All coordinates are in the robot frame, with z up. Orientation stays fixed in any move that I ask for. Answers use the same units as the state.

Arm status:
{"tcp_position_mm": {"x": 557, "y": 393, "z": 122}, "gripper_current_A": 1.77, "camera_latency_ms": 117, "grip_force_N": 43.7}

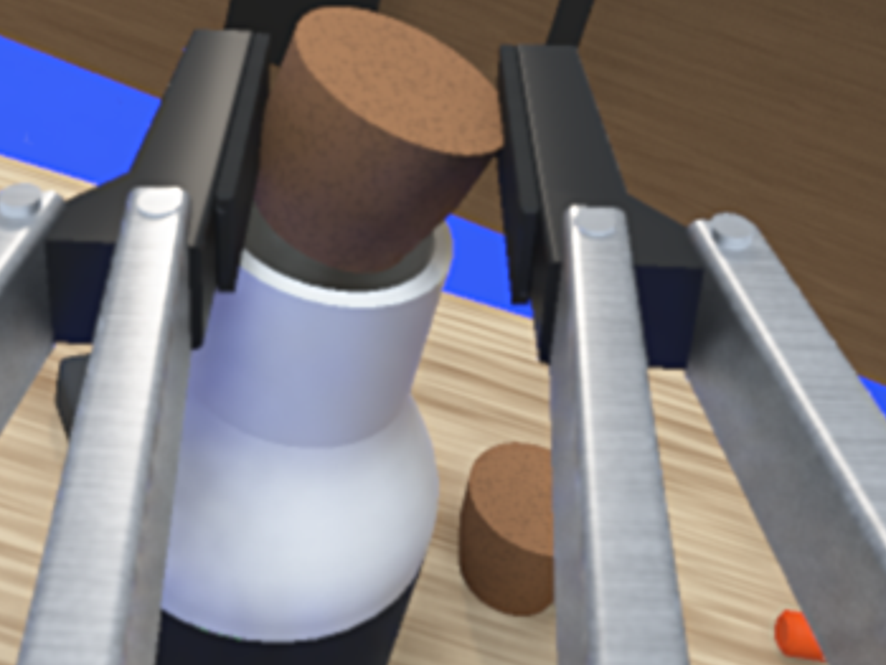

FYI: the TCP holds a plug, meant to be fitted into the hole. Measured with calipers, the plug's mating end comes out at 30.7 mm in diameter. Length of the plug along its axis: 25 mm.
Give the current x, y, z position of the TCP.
{"x": 557, "y": 393, "z": 122}
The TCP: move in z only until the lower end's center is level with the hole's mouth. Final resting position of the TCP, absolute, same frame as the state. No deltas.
{"x": 557, "y": 393, "z": 119}
